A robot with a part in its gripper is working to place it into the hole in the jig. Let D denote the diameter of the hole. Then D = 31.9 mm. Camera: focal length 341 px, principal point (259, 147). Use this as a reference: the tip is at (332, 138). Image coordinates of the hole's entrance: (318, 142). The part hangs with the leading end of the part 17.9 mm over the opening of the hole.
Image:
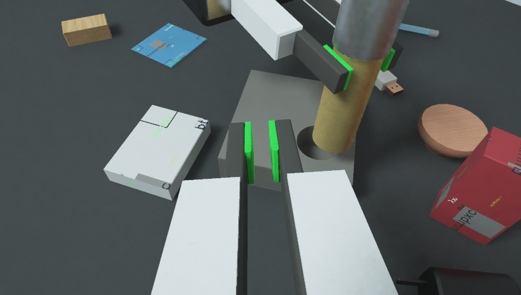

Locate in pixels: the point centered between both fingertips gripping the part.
(369, 71)
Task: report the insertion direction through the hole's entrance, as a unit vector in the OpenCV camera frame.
[-0.02, 0.62, 0.78]
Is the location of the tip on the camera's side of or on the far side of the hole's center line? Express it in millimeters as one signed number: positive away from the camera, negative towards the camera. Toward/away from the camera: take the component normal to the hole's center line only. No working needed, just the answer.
-9.1
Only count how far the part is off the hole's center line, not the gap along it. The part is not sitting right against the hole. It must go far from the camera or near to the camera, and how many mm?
Far from the camera, by 9.1 mm.
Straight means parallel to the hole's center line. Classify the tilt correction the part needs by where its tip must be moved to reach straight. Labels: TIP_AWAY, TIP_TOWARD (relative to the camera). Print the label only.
TIP_AWAY
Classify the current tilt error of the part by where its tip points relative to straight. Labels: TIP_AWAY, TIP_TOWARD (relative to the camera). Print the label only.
TIP_TOWARD
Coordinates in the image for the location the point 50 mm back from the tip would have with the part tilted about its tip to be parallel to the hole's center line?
(350, 78)
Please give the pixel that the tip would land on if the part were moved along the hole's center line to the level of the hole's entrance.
(327, 154)
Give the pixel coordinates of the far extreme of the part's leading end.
(335, 125)
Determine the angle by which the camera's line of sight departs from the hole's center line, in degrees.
41°
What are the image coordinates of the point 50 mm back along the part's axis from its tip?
(351, 74)
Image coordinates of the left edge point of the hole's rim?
(297, 136)
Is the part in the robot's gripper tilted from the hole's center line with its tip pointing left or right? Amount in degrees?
0°
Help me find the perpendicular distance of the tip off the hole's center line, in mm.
12.1 mm
